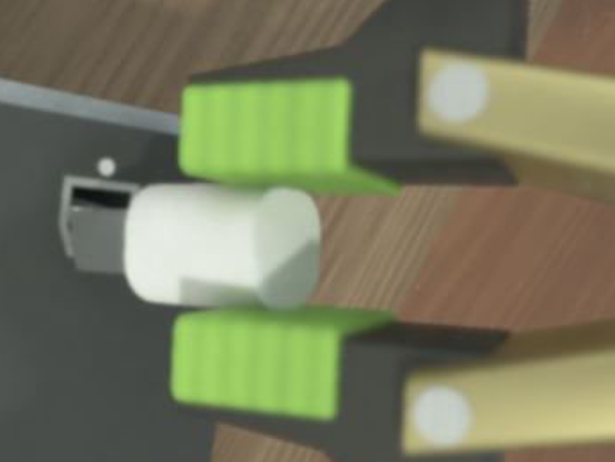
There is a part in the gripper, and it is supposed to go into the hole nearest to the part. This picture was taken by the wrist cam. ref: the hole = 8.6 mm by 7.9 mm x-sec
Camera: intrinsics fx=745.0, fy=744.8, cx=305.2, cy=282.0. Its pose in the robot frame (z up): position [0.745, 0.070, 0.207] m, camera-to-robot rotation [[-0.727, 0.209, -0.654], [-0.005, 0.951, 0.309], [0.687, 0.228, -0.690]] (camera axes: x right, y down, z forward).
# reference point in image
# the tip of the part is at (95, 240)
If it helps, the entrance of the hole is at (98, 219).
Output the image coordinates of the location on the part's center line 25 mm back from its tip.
(252, 247)
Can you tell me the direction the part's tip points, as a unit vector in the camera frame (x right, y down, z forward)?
[-0.82, -0.06, 0.56]
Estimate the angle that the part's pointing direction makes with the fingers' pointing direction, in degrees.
14°
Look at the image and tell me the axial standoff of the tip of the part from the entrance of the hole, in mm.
3.2 mm
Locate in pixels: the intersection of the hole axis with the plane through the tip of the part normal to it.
(111, 223)
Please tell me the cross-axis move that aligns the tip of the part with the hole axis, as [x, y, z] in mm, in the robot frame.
[-2.4, -1.9, 0.0]
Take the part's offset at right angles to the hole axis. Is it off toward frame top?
No
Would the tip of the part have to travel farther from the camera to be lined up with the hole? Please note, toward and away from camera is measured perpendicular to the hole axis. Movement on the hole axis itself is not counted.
yes
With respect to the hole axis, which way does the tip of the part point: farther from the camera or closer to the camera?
closer
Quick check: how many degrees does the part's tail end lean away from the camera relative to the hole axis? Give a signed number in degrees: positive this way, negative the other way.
8
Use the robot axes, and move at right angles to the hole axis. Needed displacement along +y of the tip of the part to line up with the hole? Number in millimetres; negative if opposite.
-1.9
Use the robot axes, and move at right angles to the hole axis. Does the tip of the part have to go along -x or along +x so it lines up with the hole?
-x
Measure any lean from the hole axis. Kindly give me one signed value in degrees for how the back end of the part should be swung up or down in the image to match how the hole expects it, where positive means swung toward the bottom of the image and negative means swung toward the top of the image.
+12°
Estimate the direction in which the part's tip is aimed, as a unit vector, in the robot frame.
[0.22, 0.12, -0.97]
